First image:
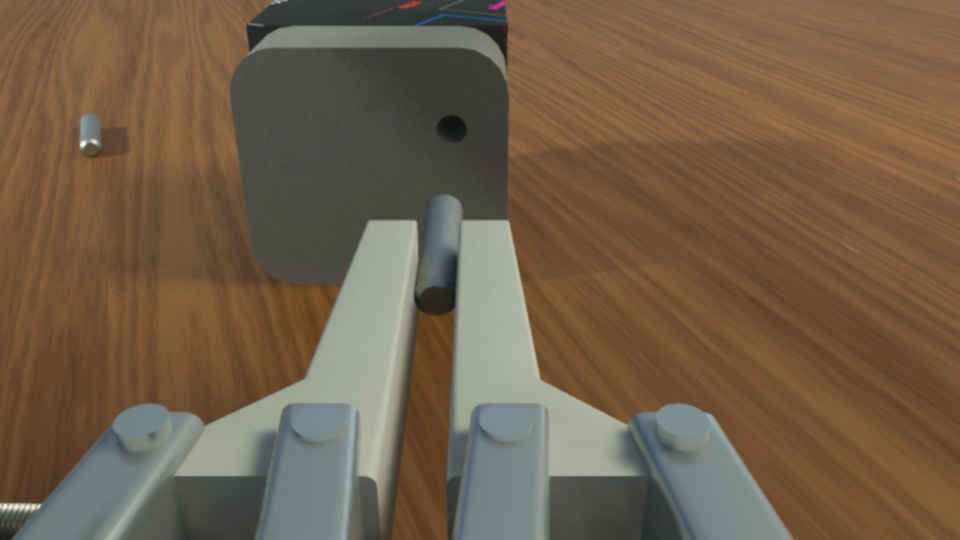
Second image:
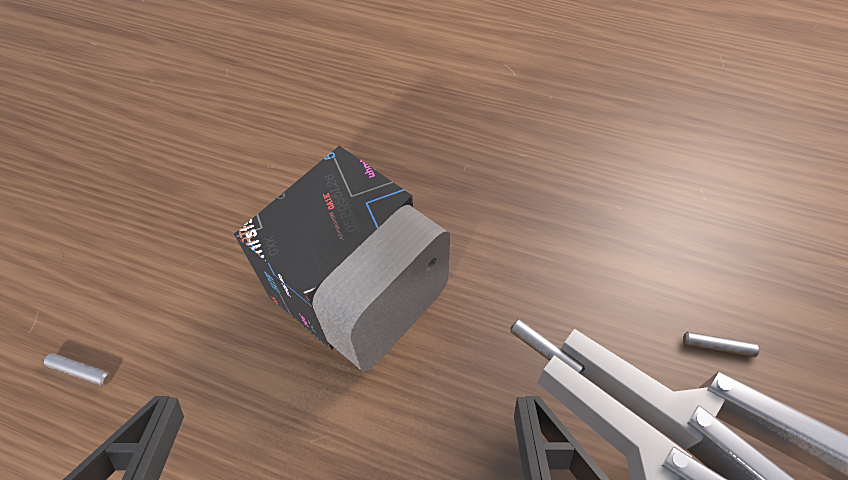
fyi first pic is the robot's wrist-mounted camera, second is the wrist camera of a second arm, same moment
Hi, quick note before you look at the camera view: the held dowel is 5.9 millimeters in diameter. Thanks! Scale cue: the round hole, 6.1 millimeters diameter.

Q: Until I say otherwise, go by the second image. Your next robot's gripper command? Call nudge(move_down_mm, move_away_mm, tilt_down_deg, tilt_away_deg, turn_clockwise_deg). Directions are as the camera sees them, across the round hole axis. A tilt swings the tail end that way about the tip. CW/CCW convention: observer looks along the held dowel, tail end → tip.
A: nudge(0.0, -0.1, 0, 0, 0)
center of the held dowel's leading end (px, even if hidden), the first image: [444, 209]
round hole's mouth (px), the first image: [451, 129]
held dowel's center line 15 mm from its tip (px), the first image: [440, 251]
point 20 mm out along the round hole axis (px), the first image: [448, 165]
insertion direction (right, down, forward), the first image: [0.00, -0.47, 0.88]
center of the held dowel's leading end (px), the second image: [513, 324]
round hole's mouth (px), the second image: [431, 264]
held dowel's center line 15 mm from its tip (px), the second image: [548, 349]
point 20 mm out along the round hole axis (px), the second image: [472, 294]
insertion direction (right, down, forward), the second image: [-0.76, -0.54, 0.35]
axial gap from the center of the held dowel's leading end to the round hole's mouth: 39.2 mm
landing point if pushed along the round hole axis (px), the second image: [431, 264]
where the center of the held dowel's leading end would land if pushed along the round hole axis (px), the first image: [451, 130]
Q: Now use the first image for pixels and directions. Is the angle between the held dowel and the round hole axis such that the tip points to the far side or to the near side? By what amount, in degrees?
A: 0°
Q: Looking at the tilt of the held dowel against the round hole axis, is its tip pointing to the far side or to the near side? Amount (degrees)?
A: 0°
